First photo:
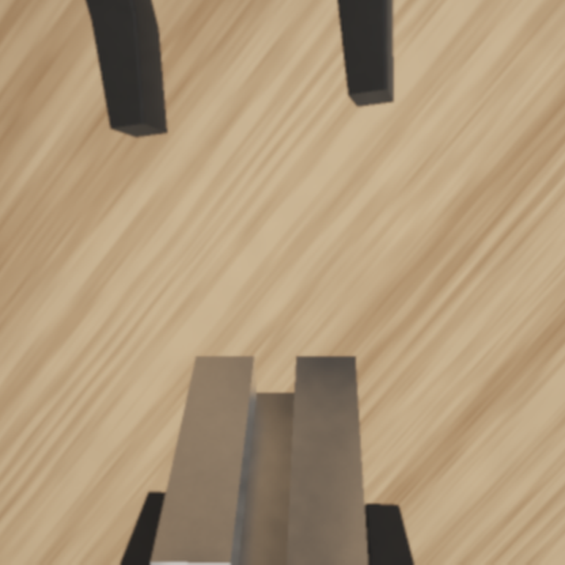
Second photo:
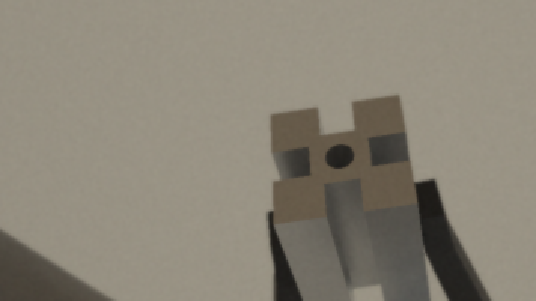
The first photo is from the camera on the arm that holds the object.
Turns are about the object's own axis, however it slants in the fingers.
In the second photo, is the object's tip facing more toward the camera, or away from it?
Toward
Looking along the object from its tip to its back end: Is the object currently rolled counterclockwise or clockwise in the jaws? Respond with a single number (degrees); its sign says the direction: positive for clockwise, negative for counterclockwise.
3.2
